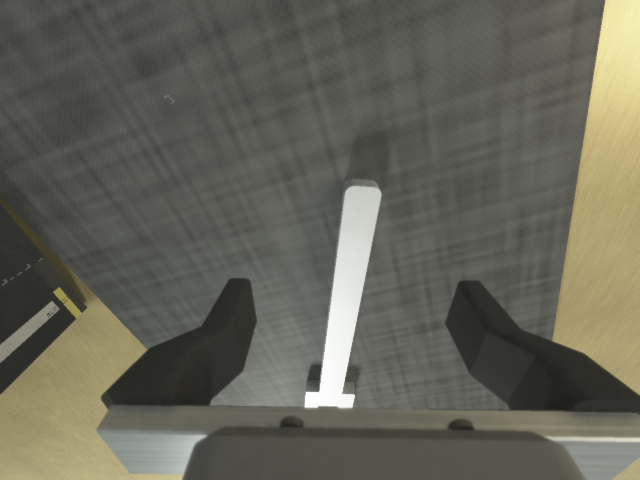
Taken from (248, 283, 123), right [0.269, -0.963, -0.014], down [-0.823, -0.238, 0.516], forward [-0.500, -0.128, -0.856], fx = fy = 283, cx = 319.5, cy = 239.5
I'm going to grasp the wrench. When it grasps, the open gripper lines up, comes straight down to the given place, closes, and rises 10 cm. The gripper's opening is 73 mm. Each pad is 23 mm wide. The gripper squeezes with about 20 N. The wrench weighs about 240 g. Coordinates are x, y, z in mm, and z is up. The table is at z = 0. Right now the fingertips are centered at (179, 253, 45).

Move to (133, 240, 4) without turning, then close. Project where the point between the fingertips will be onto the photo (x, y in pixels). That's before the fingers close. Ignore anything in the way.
(340, 314)

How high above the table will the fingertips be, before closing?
4 mm

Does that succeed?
Yes.

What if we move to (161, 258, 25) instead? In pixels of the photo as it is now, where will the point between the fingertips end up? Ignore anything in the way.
(323, 298)

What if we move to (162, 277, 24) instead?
(286, 286)

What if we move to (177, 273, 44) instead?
(297, 294)

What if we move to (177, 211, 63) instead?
(470, 371)

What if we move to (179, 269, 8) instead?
(313, 241)

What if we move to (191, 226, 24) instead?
(415, 262)
